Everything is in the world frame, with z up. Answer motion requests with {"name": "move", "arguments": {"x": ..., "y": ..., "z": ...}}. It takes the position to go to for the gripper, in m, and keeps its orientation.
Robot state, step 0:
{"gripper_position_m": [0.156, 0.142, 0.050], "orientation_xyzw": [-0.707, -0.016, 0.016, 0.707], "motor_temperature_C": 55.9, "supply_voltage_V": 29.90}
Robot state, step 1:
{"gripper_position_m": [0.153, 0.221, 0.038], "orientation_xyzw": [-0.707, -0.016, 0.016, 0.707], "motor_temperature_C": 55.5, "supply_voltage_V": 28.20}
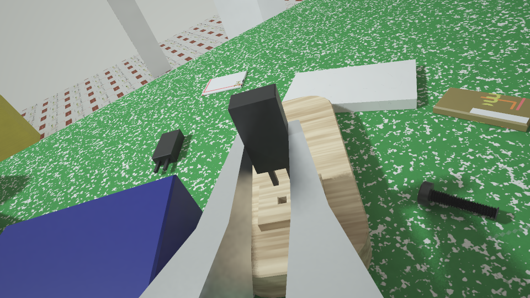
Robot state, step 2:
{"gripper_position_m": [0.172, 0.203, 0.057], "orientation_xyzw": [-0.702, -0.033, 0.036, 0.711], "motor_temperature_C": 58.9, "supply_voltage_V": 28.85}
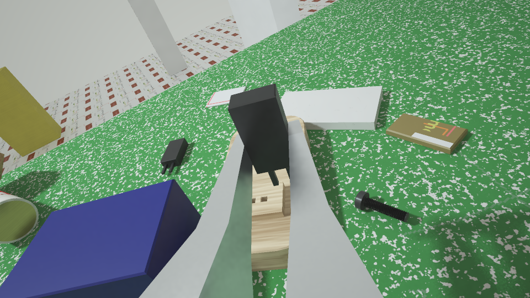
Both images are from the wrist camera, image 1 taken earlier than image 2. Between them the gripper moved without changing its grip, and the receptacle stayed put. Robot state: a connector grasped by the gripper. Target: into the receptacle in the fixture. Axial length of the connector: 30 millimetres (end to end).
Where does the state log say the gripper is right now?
[0.172, 0.203, 0.057]
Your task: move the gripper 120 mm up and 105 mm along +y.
{"name": "move", "arguments": {"x": 0.172, "y": 0.308, "z": 0.177}}
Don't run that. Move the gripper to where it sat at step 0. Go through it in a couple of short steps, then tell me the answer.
Now at [0.172, 0.203, 0.057]
Move by [-0.016, -0.061, -0.007]
x: 0.172 - 0.016 = 0.156
y: 0.203 - 0.061 = 0.142
z: 0.057 - 0.007 = 0.050
Answer: {"name": "move", "arguments": {"x": 0.156, "y": 0.142, "z": 0.050}}
